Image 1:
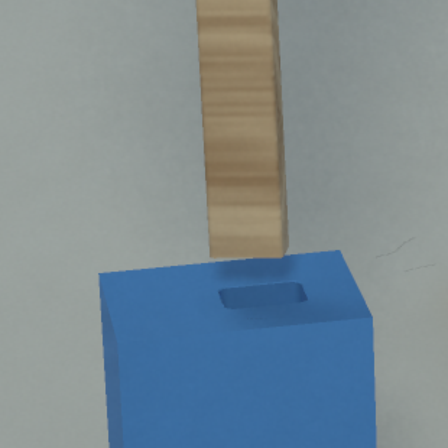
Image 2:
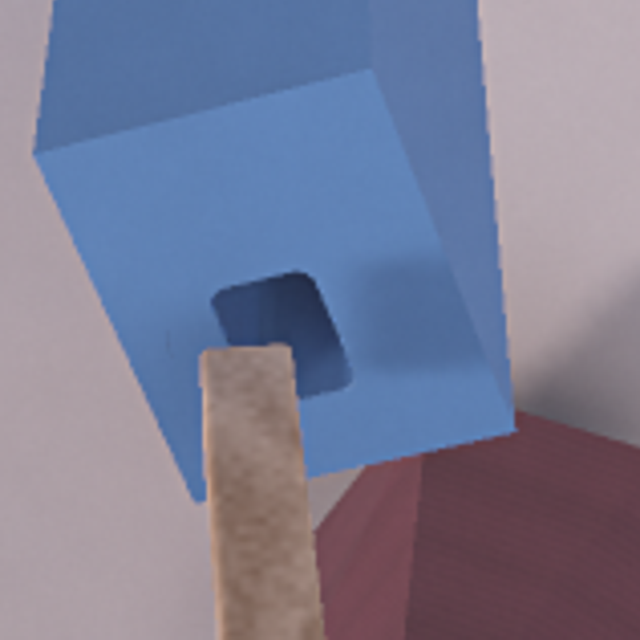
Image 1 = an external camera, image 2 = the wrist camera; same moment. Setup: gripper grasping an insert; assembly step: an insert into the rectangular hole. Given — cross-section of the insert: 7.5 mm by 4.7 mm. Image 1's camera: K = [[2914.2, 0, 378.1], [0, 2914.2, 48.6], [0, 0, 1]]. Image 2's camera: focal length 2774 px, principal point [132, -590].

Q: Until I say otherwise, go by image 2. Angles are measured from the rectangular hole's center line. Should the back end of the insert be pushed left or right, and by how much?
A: Left, 5°
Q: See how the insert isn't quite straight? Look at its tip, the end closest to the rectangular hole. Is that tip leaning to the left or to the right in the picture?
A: Left
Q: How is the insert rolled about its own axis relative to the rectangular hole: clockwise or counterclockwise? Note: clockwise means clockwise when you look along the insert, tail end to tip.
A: clockwise
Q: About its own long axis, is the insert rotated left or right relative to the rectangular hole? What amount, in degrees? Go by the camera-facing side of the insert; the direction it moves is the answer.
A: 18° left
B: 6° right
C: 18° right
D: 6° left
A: C
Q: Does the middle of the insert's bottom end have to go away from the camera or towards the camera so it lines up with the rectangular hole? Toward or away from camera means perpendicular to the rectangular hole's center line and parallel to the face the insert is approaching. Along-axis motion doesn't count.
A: away
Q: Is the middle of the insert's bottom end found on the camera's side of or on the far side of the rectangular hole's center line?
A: camera's side
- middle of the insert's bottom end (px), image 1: [249, 251]
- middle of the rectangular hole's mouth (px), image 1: [263, 294]
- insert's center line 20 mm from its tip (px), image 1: [239, 56]
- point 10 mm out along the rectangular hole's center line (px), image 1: [259, 202]
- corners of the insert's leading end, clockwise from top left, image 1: [217, 244], [290, 244], [282, 258], [208, 258]
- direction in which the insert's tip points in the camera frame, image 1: [0.04, 0.98, 0.22]
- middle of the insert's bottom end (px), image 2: [247, 403]
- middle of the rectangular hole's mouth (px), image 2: [284, 340]
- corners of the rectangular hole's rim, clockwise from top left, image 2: [207, 293], [309, 269], [359, 387], [259, 410]
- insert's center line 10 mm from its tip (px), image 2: [261, 553]
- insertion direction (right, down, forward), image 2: [0.06, -0.42, 0.91]
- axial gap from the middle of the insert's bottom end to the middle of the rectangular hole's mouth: 5.4 mm
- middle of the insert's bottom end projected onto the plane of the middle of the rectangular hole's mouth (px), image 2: [249, 328]
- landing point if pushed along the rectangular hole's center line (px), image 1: [251, 301]
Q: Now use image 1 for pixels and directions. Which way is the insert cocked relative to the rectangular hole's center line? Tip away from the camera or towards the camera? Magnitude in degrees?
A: towards, 5°
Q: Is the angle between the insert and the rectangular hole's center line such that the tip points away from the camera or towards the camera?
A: towards
